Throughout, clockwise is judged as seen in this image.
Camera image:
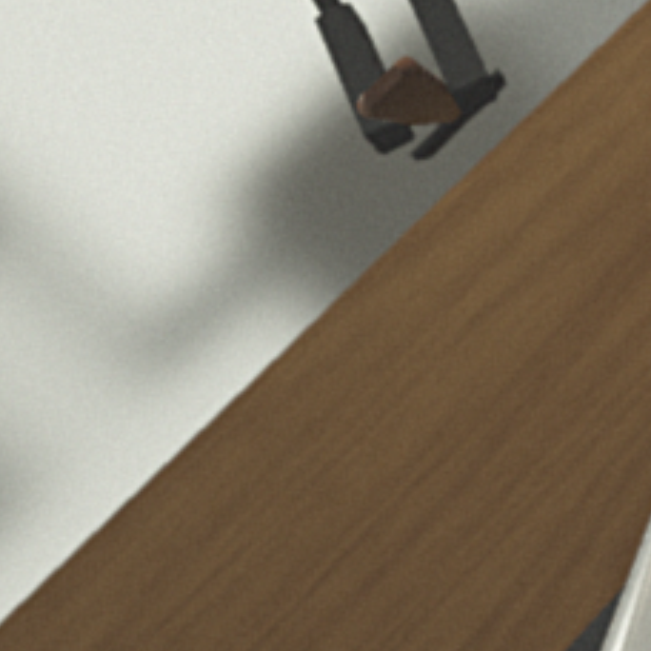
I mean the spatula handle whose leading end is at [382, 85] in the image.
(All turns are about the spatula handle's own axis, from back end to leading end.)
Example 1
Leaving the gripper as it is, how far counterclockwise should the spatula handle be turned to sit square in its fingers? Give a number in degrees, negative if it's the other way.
-18

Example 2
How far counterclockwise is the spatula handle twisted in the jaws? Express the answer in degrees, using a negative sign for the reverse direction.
18
